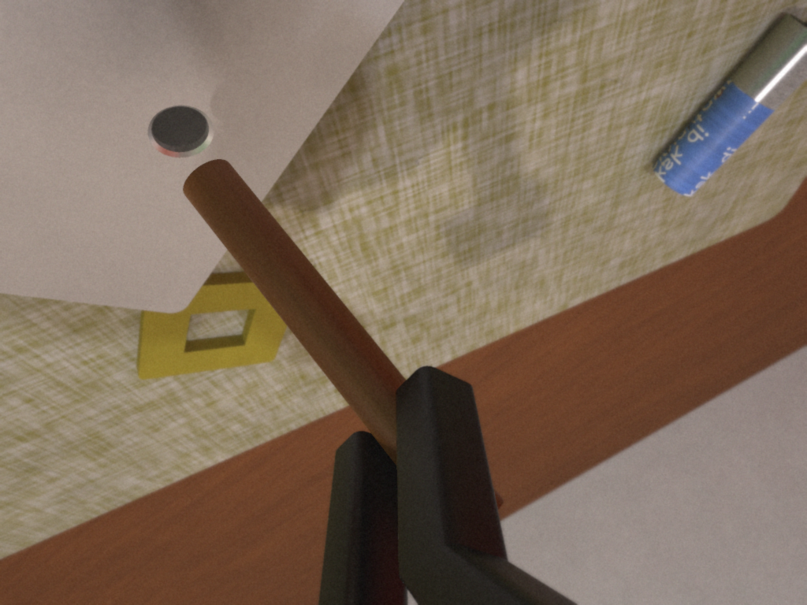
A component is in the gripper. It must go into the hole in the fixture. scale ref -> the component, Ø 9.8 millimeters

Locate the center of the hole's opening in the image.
(181, 132)
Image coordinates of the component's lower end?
(207, 179)
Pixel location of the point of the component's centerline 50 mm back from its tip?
(381, 397)
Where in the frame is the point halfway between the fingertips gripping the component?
(400, 422)
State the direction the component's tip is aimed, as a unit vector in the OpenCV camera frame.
[-0.63, -0.75, 0.19]
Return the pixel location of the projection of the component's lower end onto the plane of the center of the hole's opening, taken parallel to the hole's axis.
(183, 104)
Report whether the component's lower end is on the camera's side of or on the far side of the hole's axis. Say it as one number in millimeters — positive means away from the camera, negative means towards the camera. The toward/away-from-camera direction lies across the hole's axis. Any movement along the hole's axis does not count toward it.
-6.3
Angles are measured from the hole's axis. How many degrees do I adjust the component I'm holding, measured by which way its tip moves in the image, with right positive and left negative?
18°
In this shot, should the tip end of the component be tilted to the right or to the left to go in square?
It should be tilted to the right.
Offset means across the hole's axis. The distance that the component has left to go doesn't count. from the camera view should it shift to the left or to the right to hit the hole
to the left
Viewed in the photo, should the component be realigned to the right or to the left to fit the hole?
Left
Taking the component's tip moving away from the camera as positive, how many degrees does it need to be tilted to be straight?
15°
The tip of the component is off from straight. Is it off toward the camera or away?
toward
